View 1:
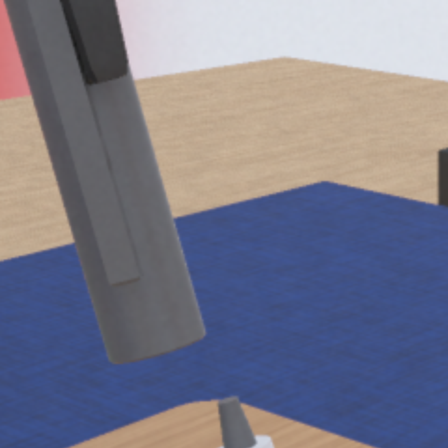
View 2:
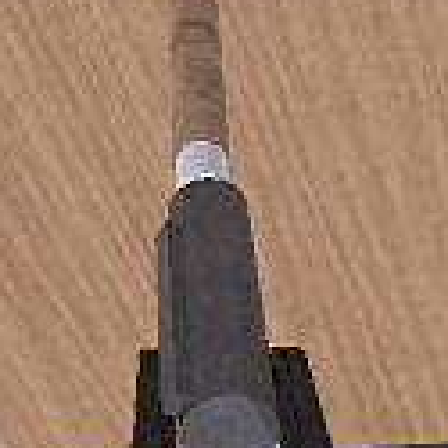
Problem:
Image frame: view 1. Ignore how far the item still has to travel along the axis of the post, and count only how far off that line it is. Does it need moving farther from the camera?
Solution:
Yes.

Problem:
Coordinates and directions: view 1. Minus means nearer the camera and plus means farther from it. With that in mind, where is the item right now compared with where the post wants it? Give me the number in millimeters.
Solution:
-1.9 mm

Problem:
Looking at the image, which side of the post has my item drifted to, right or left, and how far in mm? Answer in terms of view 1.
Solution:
Left, 6.7 mm

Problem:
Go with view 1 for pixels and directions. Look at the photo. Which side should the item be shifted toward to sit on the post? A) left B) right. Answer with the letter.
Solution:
B

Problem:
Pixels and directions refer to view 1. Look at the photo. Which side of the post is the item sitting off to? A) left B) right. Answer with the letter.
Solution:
A
